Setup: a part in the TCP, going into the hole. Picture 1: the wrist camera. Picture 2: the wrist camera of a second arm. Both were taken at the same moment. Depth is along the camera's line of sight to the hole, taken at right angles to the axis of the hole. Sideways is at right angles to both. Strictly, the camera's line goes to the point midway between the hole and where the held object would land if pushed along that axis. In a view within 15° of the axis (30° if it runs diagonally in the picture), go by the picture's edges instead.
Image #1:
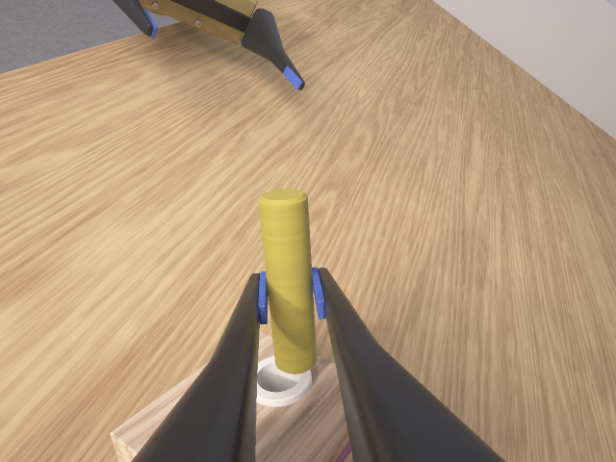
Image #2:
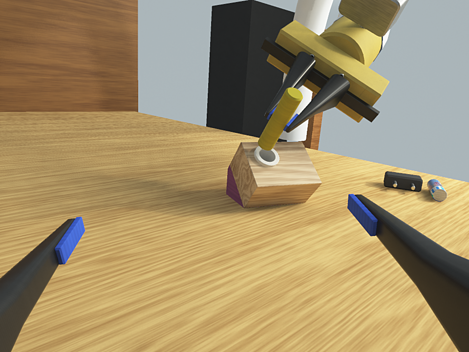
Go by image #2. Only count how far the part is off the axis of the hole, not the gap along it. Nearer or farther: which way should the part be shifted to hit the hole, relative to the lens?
Nearer

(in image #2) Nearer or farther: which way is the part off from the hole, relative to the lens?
Farther

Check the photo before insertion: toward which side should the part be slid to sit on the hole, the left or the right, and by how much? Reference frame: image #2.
The right, 6.3 mm

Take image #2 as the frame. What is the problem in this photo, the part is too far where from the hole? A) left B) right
A
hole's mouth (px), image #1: x=278, y=375
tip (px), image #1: x=296, y=362
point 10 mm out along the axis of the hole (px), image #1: x=276, y=353
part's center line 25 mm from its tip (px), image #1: x=291, y=300
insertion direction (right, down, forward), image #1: [0.05, 0.92, 0.38]
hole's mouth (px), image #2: x=267, y=154
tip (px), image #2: x=265, y=145
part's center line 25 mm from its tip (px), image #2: x=276, y=125
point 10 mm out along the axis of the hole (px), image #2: x=271, y=147
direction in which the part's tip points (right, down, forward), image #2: [-0.31, 0.58, 0.75]
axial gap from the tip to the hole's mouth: 6.6 mm
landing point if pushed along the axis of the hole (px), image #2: x=262, y=149
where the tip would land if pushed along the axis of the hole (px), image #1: x=297, y=377

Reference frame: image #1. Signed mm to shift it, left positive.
6.6 mm

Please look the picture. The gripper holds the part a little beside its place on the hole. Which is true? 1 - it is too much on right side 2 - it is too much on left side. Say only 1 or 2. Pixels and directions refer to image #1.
1
